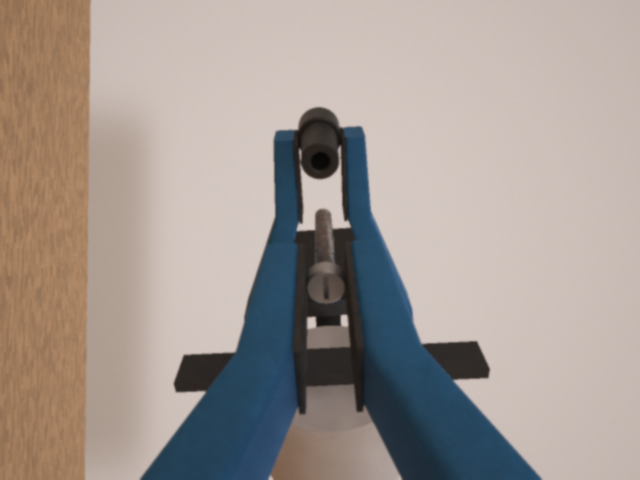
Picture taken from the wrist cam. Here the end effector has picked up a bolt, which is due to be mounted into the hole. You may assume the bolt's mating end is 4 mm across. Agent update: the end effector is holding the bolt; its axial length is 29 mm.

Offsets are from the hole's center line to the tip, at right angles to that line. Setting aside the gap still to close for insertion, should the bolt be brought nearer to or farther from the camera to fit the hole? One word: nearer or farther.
nearer
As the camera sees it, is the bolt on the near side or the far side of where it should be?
the far side
